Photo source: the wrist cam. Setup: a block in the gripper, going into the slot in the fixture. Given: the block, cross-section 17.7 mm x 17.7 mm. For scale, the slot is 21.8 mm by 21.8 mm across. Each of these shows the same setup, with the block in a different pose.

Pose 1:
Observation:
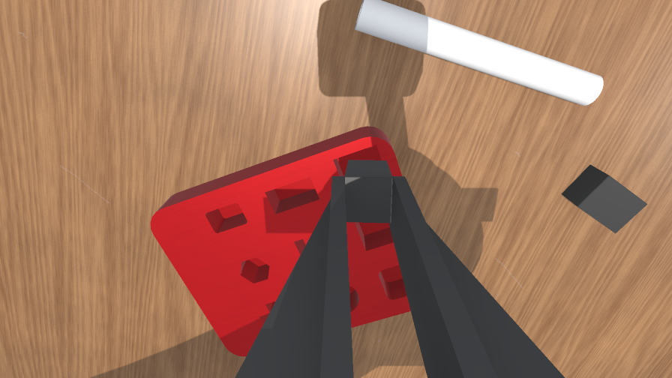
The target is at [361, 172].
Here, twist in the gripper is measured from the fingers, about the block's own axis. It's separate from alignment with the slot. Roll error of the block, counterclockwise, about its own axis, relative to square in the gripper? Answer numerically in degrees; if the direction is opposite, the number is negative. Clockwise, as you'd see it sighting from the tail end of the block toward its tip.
-0.3
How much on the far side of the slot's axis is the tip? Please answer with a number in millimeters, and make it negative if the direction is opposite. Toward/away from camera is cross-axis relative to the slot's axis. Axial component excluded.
1.0
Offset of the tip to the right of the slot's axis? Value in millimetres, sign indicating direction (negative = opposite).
1.9
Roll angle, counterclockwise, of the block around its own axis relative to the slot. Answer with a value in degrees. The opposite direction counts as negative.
-20.2
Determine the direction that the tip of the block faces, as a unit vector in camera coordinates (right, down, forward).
[0.07, -0.23, 0.97]

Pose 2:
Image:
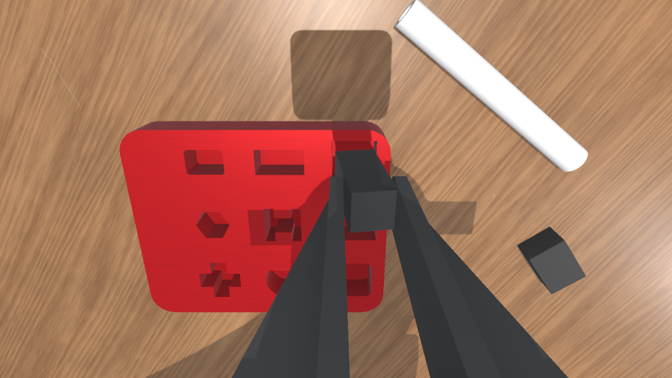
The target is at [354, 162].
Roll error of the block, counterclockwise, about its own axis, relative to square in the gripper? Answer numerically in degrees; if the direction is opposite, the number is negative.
-0.4
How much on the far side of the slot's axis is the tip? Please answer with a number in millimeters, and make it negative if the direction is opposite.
-0.8
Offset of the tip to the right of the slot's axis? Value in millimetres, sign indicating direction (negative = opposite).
-0.4
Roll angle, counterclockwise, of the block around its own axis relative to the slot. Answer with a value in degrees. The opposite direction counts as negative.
0.0
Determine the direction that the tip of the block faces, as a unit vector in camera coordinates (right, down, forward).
[-0.15, -0.47, 0.87]

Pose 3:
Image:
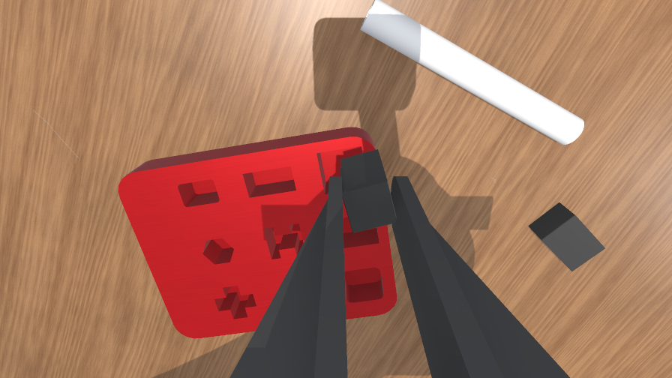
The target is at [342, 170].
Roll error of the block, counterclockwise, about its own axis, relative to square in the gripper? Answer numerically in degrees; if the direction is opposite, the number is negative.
15.8
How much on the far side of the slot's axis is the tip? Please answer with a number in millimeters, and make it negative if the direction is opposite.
-1.5
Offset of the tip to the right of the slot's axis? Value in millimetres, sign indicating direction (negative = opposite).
10.1
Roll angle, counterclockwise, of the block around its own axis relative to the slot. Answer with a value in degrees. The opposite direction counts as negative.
6.0
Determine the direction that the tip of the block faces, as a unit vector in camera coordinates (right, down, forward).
[0.01, -0.39, 0.92]

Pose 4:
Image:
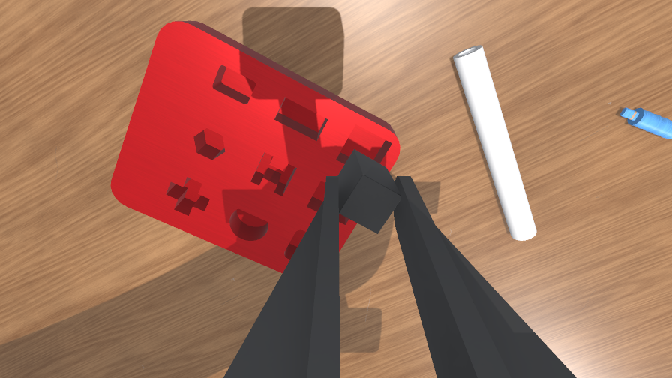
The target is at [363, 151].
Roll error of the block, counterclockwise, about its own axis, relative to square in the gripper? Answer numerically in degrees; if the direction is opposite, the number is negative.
-30.4
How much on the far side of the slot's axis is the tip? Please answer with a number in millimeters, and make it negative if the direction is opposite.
1.9
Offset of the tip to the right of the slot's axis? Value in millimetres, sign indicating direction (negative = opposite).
-3.5
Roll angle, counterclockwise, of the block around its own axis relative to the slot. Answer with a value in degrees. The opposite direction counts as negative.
-2.6
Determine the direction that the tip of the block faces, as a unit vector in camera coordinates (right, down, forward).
[-0.04, -0.33, 0.94]

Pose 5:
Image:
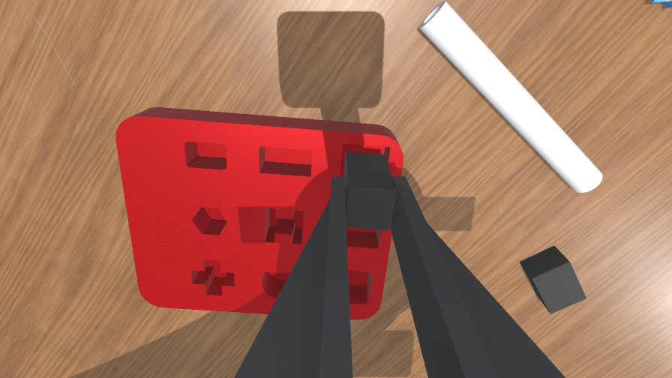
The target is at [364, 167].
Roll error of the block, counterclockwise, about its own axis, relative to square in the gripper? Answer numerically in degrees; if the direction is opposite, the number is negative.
-4.6
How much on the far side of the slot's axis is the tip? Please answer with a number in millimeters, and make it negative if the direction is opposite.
1.3
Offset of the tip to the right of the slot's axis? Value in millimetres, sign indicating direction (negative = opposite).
-0.8
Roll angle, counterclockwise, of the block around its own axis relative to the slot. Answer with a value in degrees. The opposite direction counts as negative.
0.0
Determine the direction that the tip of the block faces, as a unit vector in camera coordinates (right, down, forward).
[0.00, -0.40, 0.92]

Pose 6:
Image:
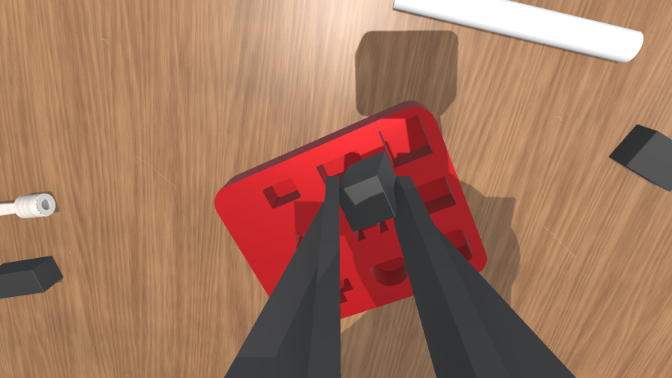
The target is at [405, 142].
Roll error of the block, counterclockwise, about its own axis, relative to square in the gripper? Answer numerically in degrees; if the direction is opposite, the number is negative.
25.3
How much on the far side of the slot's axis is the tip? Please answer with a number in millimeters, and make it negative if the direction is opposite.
5.8
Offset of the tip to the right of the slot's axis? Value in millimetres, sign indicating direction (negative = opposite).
-17.7
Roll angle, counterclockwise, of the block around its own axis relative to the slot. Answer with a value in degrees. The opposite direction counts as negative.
0.9
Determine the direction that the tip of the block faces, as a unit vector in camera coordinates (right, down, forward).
[0.19, -0.32, 0.93]

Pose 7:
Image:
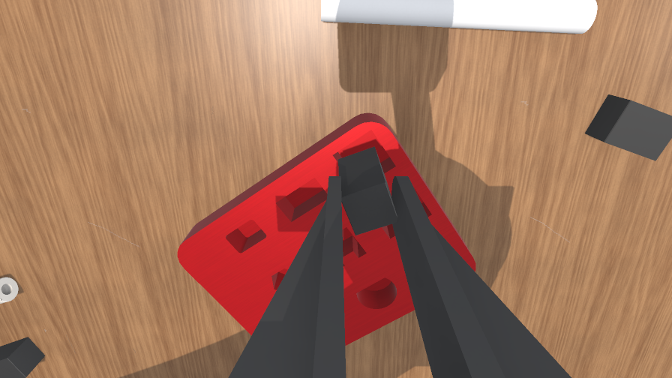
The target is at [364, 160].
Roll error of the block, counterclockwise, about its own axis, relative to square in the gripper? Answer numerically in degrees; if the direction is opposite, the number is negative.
20.3
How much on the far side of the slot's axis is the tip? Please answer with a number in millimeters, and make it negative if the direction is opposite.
2.3
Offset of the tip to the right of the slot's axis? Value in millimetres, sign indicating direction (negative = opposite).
-1.6
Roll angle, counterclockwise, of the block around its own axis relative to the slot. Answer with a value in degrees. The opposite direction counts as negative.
-14.3
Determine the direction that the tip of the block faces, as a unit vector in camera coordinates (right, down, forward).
[-0.01, -0.43, 0.90]

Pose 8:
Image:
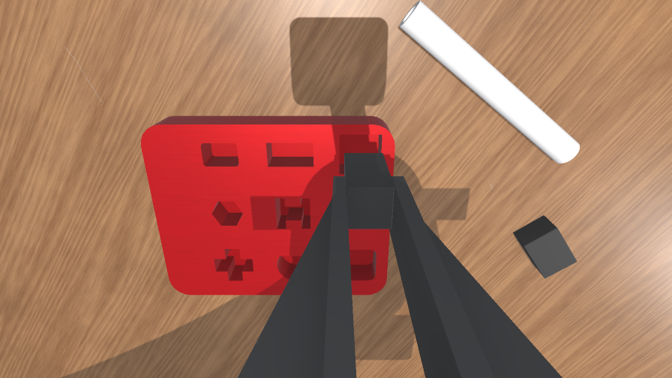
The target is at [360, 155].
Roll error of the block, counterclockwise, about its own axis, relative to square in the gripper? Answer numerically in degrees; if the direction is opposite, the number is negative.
0.0
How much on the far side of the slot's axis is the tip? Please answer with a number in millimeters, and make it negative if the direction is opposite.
0.0
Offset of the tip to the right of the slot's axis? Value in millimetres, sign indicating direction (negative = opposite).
0.0
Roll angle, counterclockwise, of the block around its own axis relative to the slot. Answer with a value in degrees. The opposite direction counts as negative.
0.0
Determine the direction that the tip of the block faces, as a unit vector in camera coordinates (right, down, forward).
[0.00, -0.40, 0.92]
